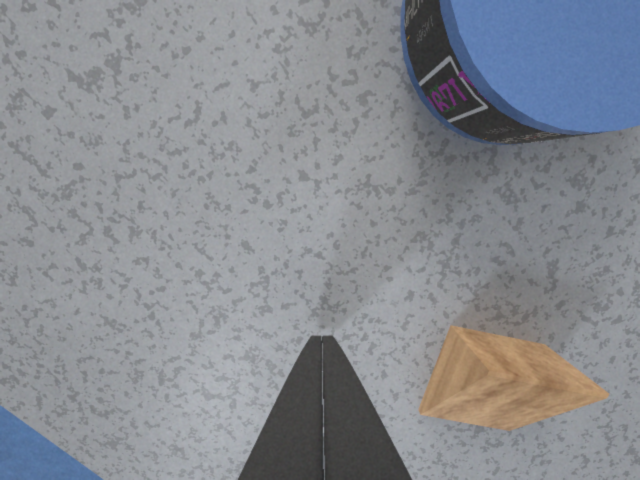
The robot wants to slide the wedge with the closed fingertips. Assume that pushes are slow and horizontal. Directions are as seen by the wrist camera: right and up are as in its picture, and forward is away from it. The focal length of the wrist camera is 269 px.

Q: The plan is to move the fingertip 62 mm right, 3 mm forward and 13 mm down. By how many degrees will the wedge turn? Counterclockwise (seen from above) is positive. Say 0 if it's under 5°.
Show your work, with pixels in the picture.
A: The push goes from (321, 341) to (459, 366).
In the picture, it goes mostly right.
The center of mass is at (497, 382). Projected to the push's height, it's at (491, 375).
The push's line passes through the center of mass.
Pushing right, through the center of mass, slides it with almost no turn.
Answer: 0
